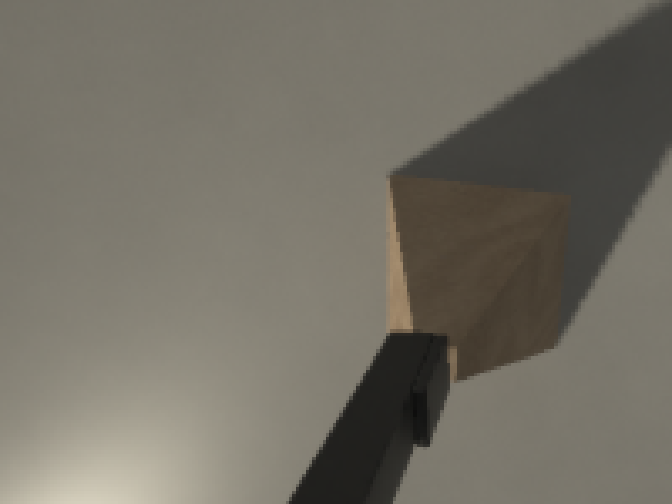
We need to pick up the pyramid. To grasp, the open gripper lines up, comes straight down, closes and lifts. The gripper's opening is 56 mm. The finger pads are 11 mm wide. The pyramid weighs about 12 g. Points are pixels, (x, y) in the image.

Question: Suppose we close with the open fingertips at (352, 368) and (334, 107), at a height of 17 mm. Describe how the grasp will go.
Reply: The fingers miss it, and close on air.
